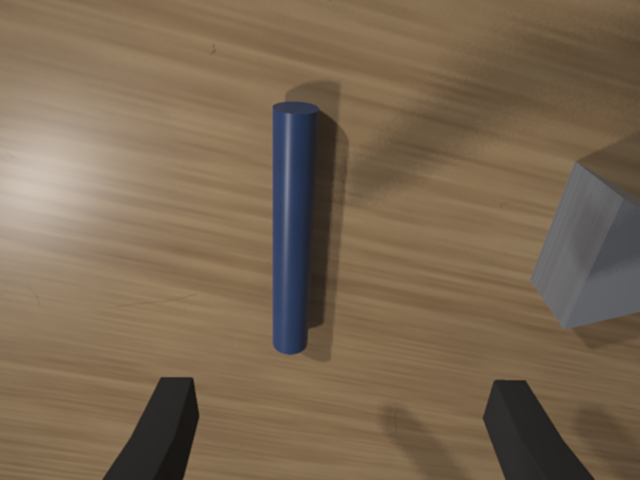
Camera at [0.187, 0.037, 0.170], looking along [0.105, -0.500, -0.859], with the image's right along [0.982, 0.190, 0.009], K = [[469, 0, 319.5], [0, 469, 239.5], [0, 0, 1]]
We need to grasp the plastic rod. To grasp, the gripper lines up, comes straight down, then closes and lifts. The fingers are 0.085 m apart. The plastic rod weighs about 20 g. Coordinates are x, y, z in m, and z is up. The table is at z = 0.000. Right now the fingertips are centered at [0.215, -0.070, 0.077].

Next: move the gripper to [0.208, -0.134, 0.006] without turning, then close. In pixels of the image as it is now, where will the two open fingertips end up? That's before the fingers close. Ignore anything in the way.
[205, 368] and [379, 370]

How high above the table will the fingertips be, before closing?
0.006 m

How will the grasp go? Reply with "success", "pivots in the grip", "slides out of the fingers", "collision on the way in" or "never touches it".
never touches it

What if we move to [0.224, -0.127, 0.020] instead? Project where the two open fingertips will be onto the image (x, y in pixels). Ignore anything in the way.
[236, 385] and [422, 387]

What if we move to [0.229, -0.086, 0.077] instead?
[239, 438] and [511, 439]

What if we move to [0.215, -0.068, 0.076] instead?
[197, 391] and [489, 393]
